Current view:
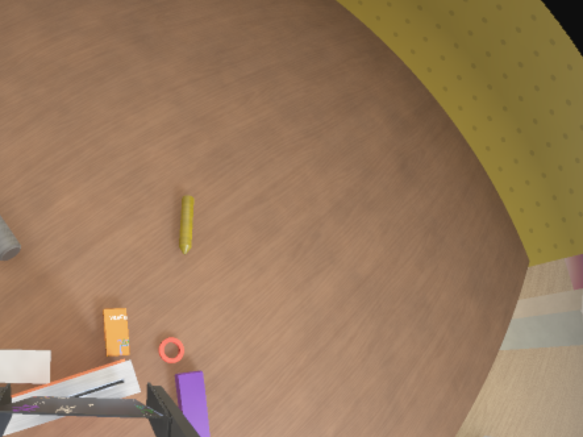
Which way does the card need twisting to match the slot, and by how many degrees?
Counterclockwise, 20°

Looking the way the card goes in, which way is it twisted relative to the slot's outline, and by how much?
Clockwise, 20°

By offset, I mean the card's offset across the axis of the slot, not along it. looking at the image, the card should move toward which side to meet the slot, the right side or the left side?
the left side

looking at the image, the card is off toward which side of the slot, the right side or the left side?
the right side

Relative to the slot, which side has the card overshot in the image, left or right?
Right

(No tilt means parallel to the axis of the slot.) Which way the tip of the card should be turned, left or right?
It should be turned to the left.

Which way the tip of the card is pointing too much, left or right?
It points too much to the right.

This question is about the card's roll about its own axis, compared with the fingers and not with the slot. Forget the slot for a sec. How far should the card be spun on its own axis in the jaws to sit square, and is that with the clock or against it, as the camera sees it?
2 degrees against the clock

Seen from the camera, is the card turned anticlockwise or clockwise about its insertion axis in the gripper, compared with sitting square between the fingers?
Clockwise

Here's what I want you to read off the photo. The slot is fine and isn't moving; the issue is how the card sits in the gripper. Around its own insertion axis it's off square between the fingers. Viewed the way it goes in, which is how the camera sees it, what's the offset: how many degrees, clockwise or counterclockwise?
2 degrees clockwise
